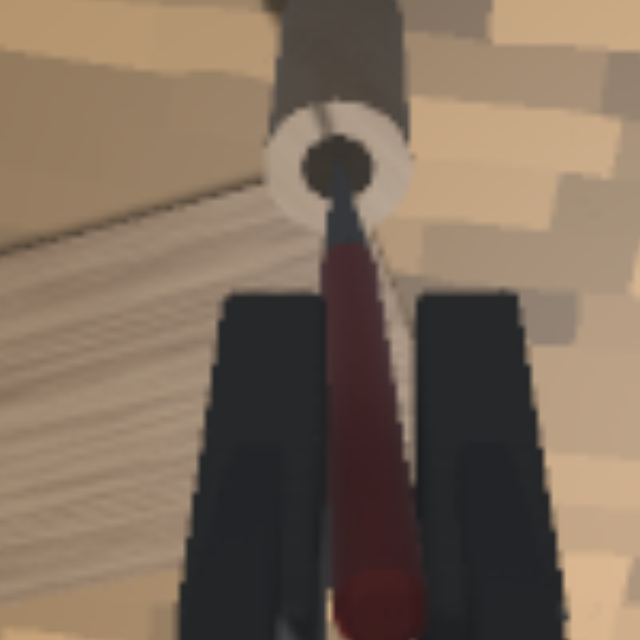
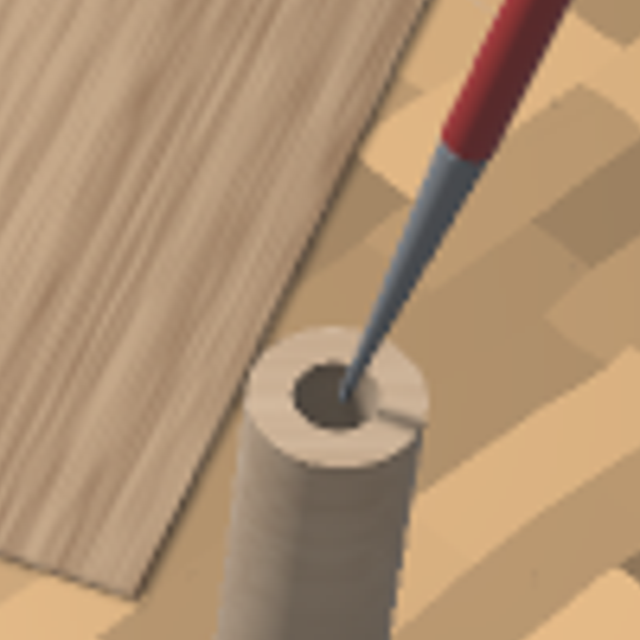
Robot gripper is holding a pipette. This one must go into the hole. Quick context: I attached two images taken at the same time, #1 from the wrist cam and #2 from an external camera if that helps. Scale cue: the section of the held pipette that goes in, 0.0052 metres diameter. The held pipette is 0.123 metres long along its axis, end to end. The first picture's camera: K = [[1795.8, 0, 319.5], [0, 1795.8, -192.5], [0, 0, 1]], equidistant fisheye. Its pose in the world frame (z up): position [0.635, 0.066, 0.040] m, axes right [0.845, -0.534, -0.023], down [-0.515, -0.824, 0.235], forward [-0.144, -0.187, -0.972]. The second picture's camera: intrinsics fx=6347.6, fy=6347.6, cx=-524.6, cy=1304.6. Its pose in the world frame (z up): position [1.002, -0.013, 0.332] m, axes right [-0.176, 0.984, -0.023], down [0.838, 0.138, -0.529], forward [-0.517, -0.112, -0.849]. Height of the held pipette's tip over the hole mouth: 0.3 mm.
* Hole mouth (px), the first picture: (337, 168)
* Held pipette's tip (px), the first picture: (338, 163)
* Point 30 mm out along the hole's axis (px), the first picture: (334, 286)
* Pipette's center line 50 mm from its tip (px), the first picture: (348, 274)
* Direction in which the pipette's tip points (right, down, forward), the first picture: [-0.01, -0.01, 1.00]
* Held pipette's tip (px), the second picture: (342, 399)
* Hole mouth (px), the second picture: (336, 396)
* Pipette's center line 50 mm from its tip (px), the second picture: (475, 128)
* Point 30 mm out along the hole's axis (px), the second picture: (365, 193)
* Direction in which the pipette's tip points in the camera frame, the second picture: [-0.12, 0.37, 0.92]
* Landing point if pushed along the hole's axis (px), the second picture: (342, 400)
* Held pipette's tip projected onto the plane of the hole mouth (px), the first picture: (338, 162)

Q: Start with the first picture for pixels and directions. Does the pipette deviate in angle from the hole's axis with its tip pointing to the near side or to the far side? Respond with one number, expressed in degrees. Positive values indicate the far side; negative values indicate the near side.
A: +13

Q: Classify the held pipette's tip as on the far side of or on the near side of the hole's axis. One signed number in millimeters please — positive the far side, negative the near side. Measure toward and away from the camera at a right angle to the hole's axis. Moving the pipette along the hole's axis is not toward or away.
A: -0.8

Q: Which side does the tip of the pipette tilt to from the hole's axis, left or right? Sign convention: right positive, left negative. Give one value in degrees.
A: -2

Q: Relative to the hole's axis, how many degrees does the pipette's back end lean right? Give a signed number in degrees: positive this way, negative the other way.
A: +2

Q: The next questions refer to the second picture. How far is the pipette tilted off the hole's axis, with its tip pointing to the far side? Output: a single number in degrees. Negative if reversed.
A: +8

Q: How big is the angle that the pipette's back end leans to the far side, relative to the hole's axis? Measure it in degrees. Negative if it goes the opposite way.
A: -8
